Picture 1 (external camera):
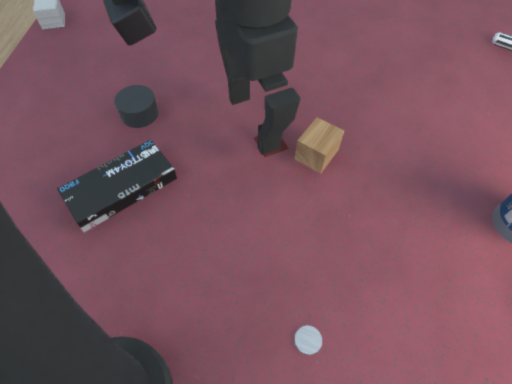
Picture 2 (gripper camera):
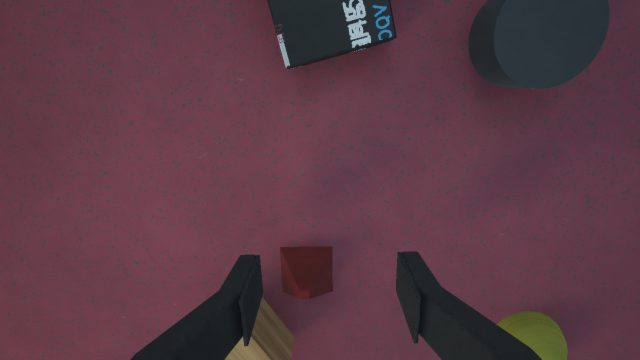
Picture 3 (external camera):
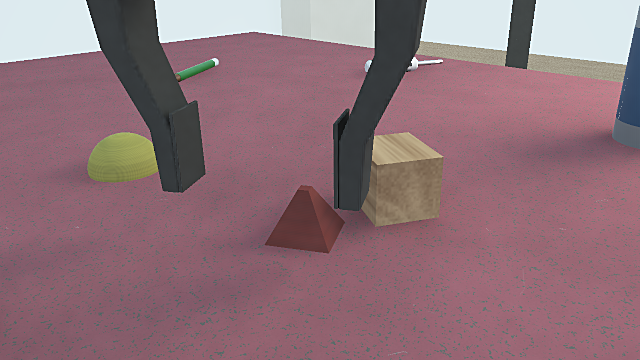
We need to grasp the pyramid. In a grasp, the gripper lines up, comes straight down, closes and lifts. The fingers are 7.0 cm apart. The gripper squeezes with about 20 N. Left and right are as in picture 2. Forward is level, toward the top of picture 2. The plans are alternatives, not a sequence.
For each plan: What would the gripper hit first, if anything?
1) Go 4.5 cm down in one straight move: The table
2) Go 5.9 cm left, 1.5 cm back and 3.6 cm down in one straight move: The pyramid
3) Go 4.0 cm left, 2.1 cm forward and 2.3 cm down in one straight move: Nothing
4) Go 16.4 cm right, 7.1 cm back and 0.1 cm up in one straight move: Nothing
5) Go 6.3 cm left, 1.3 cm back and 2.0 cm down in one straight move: The pyramid
